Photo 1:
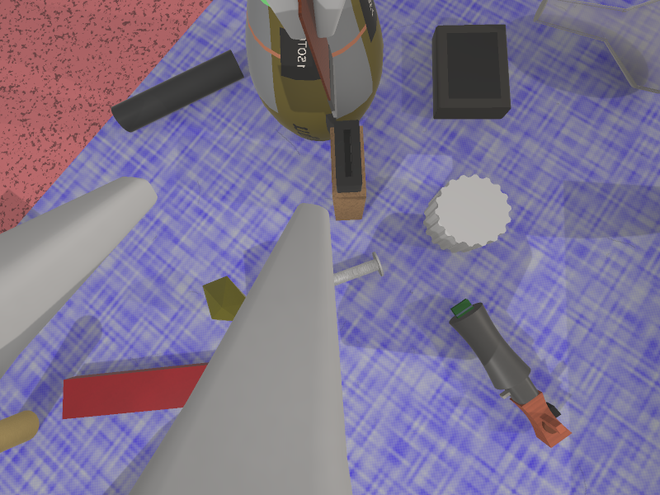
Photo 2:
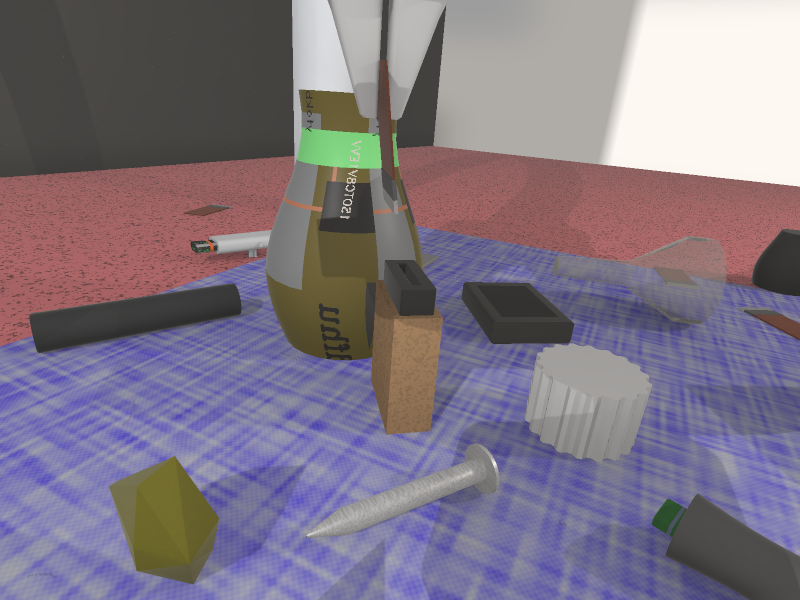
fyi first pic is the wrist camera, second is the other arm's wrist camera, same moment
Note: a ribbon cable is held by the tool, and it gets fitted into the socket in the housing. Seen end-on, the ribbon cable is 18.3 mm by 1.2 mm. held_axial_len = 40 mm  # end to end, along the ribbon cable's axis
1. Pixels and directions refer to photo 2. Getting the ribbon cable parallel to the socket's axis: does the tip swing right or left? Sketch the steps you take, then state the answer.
Tip at [390, 206]
30 mm back along its center line: [382, 101]
If it were straight, that would be at [396, 100]
The difference has a component of 13.6 px left
At about 3.53 px/mm, that's 13.6 / 3.53 = 3.9 mm
Its rear end leans asin(3.9 / 30) = 7° that way, so its tip points right
=> left
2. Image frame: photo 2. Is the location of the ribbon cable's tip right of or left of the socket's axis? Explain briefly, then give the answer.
Tip at [390, 206], socket at [408, 273]
Gap along the axis ≈ 17.5 mm
Pushed straight in, it lands at [387, 259]
Its miss has a component of 22.5 px left
Scale that way ≈ 3.21 px/mm
Offset = 22.5 / 3.21 = 7.0 mm
=> left
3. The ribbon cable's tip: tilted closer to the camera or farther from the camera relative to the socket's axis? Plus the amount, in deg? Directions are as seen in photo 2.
5° farther
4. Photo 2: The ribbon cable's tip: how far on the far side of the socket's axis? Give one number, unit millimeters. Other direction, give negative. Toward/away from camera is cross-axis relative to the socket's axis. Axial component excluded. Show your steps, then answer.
Photo 2: tip at [390, 206], socket at [408, 273]
Photo 1: tip at [334, 91], socket at [347, 152]
Let g be the gap along the axis, d the offset away from photo 2's camera, and s the offset to the right in photo 2
s ≈ -7.0 mm
In photo 2 it looks 20.4 mm out along the axis: 0.95 g + 0.32 d + 0.01 s = 20.4
In photo 1 it looks 19.7 mm out along the axis: 0.45 g + 0.88 d - 0.15 s = 19.7
Solving: g = 17.4 mm, d = 12.3 mm
=> 12.3
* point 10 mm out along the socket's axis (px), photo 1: [348, 139]
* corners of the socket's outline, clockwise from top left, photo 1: [343, 129], [350, 128], [352, 176], [345, 176]
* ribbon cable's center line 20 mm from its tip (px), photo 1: [321, 48]
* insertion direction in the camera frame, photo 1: [0.06, 0.15, 0.99]
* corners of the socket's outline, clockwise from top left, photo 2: [398, 263], [405, 263], [420, 285], [412, 285]
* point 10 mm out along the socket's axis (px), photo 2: [411, 241]
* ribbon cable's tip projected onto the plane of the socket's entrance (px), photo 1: [336, 121]
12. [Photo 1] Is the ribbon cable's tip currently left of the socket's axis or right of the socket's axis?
left
